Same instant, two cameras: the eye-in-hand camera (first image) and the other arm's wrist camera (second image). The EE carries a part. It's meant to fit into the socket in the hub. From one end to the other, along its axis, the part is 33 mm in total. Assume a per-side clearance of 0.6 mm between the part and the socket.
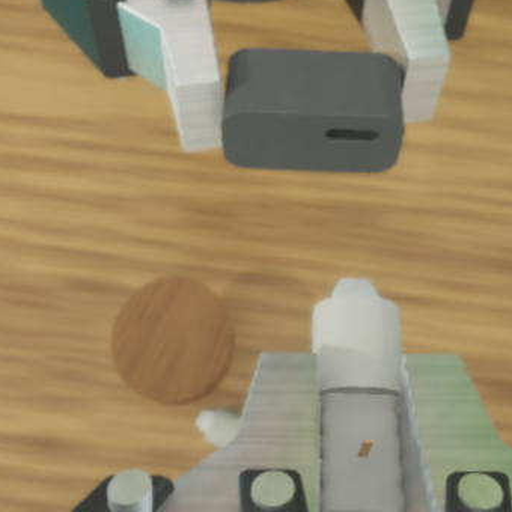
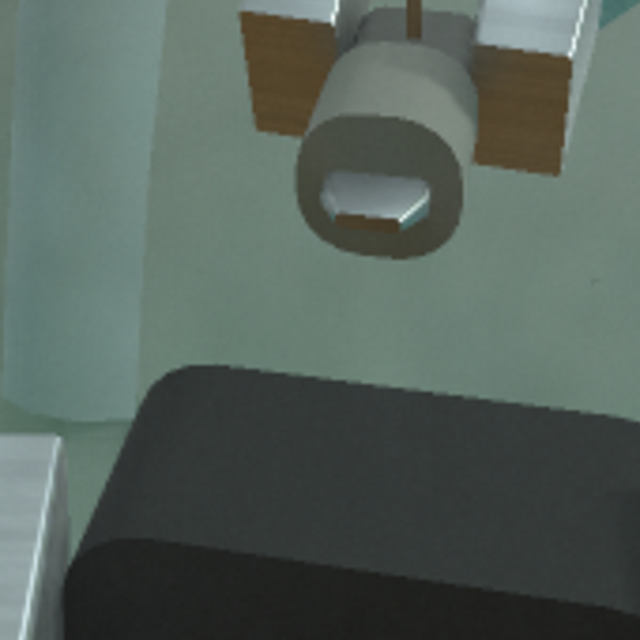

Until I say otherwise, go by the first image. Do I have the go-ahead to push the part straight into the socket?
Yes. It's lined up and straight, so guide it straight in.
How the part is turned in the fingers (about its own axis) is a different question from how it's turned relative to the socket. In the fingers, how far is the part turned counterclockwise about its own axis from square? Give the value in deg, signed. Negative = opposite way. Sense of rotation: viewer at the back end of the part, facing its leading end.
-3
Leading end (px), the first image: (354, 280)
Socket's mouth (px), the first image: (352, 136)
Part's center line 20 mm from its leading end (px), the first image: (358, 410)
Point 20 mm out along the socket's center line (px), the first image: (355, 231)
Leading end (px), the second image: (367, 223)
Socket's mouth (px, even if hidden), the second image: (290, 460)
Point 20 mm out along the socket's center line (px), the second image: (343, 283)
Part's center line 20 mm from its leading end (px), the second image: (402, 103)
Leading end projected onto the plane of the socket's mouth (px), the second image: (297, 465)
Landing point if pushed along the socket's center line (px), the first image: (349, 137)
